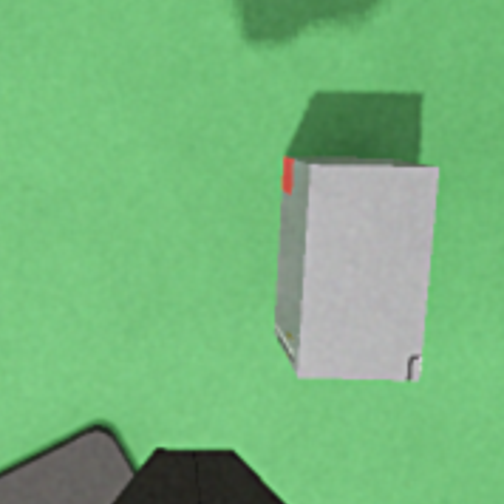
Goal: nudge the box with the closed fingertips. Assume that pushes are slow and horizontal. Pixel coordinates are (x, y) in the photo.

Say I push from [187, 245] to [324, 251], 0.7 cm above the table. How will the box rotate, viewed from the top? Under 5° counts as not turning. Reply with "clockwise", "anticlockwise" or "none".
none

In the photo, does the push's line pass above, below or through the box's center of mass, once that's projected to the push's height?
Through it
